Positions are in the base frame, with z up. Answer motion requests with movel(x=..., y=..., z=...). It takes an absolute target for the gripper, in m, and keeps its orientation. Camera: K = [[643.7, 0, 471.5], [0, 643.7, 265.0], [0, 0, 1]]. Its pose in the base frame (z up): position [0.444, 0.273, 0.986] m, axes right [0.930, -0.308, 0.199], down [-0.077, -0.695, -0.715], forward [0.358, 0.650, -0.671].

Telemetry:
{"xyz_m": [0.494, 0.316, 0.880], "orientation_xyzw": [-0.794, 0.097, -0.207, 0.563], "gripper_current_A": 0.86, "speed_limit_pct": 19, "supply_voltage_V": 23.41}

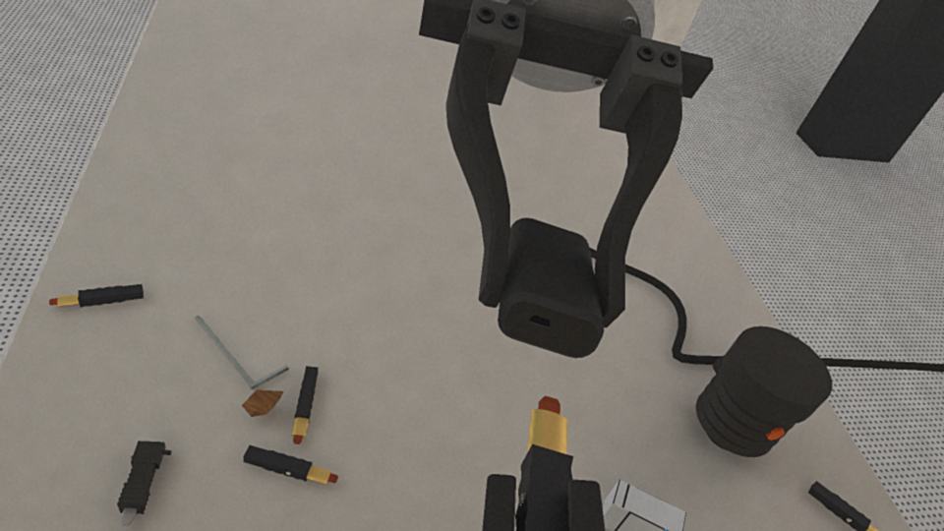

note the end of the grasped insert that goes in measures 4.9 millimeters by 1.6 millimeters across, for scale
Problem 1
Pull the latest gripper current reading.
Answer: 0.86 A
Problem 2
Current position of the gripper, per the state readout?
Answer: [0.494, 0.316, 0.880]
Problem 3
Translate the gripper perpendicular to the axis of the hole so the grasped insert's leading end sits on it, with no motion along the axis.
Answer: movel(x=0.492, y=0.318, z=0.882)
